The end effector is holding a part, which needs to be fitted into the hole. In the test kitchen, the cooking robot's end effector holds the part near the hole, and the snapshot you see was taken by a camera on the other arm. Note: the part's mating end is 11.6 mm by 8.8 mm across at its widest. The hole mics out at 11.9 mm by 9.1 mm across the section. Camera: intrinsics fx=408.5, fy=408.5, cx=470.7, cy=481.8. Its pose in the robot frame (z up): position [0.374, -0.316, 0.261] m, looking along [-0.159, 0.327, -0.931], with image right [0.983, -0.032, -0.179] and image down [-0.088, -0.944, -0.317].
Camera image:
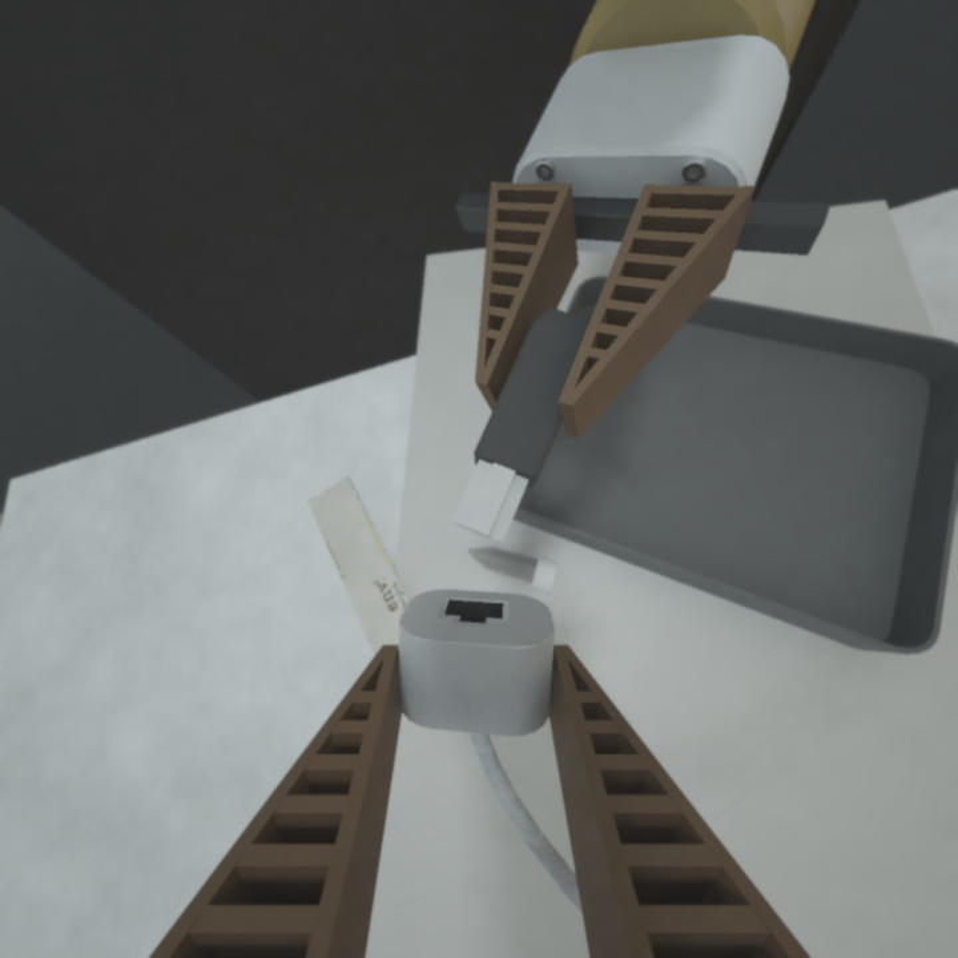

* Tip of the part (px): [476, 533]
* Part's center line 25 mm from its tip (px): [520, 433]
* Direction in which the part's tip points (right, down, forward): [-0.40, 0.90, -0.17]
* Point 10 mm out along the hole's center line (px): [476, 563]
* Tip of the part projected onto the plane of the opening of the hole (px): [475, 595]

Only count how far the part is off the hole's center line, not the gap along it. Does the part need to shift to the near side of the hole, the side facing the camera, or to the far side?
near

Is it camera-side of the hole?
No.

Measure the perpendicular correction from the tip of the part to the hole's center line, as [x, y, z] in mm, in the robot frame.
[0.7, -3.1, 5.5]

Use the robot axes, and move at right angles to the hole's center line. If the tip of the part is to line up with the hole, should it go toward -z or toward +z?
+z

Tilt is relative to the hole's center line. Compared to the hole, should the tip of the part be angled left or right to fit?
Right.

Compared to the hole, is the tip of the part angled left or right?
Left.

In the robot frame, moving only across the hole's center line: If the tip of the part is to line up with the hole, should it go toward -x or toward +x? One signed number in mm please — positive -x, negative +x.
-1

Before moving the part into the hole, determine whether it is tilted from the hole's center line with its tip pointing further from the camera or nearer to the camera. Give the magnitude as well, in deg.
21° nearer

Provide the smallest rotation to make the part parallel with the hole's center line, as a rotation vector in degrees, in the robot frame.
[22, -12, 16]

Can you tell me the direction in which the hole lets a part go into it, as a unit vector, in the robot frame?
[-0.14, -0.87, -0.47]
